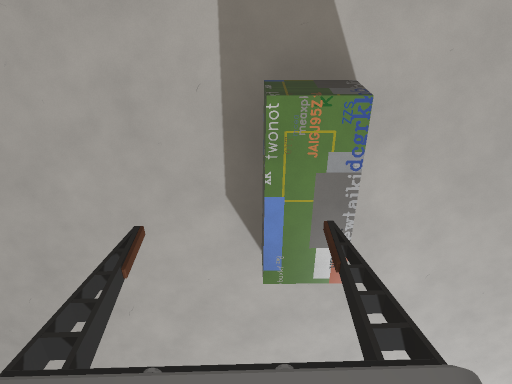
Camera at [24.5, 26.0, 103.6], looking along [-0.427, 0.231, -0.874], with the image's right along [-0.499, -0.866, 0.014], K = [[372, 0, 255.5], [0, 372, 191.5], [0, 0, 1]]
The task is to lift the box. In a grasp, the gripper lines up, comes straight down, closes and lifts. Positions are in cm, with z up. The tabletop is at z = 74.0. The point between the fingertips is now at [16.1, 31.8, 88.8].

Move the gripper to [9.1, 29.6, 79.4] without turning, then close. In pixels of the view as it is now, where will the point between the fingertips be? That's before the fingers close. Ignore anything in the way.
[310, 210]

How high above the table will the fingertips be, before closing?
5.4 cm

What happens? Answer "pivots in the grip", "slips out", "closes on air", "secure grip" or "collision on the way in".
closes on air

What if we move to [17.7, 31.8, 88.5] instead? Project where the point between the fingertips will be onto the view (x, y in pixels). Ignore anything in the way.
[216, 200]

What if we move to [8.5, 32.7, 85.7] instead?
[285, 290]
